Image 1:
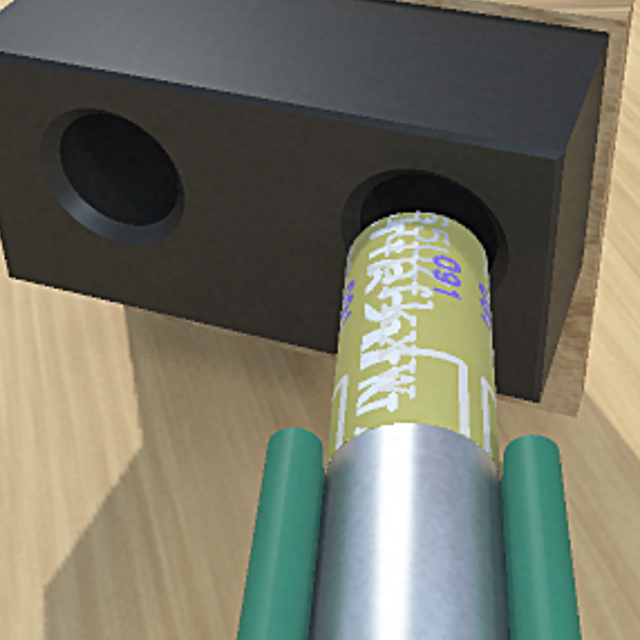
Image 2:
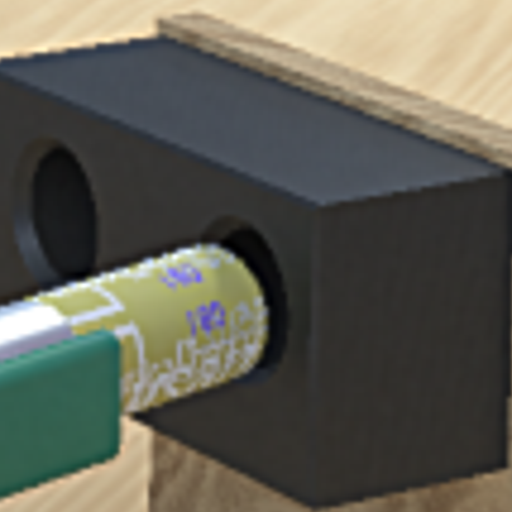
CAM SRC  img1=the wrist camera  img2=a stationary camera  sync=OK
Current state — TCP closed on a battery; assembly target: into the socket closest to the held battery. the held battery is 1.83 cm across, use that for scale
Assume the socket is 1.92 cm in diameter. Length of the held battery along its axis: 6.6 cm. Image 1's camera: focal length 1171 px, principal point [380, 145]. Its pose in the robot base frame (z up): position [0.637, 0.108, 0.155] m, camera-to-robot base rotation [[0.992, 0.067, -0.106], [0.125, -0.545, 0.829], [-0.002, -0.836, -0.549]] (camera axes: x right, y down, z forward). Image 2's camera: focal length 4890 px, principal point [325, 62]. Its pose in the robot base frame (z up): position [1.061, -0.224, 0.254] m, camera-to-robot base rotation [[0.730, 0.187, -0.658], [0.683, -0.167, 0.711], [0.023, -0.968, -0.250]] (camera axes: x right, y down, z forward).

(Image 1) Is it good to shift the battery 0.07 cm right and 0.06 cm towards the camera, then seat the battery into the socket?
No. That move goes the wrong way. Swing the battery's rear end 15° left and 6° away from the camera, pivoting on its tip. Move the battery 0.07 cm left and 0.06 cm towards the camera. Then guide it straight in.
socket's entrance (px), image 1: [423, 242]
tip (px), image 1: [417, 267]
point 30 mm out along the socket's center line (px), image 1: [344, 400]
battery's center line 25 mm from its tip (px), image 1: [414, 407]
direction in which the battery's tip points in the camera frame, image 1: [0.04, -0.54, 0.84]
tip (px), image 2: [215, 312]
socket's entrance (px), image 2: [239, 300]
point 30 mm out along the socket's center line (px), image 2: [49, 336]
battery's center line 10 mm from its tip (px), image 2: [167, 327]
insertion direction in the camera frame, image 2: [0.82, -0.13, 0.56]
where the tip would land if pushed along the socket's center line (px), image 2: [241, 307]
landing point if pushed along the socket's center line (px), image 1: [426, 248]
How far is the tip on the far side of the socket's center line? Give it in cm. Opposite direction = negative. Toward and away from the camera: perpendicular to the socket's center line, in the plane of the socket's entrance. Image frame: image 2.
-0.02
